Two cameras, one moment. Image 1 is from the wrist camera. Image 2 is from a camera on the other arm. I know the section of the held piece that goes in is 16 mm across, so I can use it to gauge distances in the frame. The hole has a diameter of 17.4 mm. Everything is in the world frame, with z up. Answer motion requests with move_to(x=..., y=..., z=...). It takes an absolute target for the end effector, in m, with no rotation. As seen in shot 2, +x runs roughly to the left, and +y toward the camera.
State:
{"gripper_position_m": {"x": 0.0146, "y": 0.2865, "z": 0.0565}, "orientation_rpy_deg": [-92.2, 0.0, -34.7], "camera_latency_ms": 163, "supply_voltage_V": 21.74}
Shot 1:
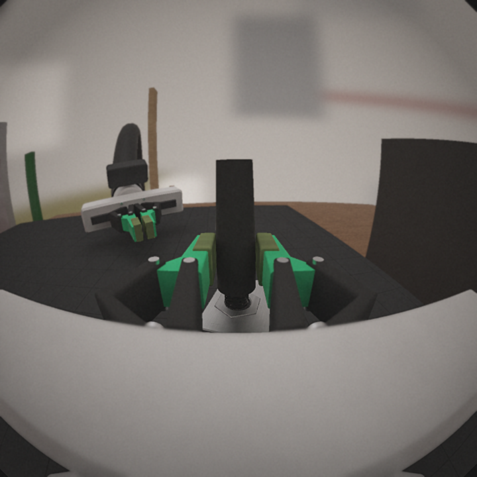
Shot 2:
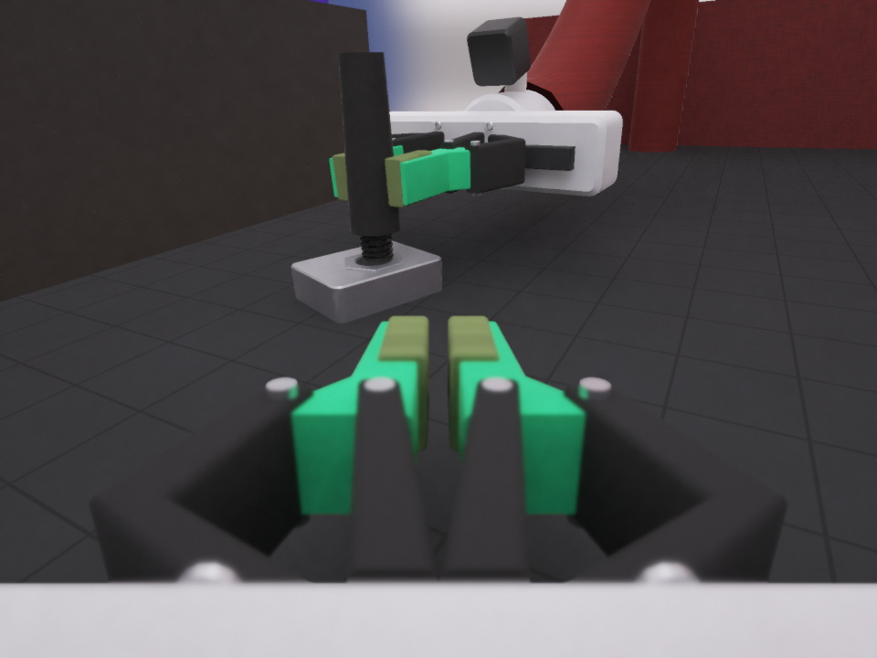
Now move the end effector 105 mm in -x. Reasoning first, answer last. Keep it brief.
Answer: Now at {"x": 0.0146, "y": 0.2865, "z": 0.0565}
Move by {"x": -0.1050, "y": 0.0000, "z": 0.0000}
x: 0.0146 - 0.1050 = -0.0904
y: 0.2865 + 0.0000 = 0.2865
z: 0.0565 + 0.0000 = 0.0565
Answer: move_to(x=-0.0904, y=0.2865, z=0.0565)
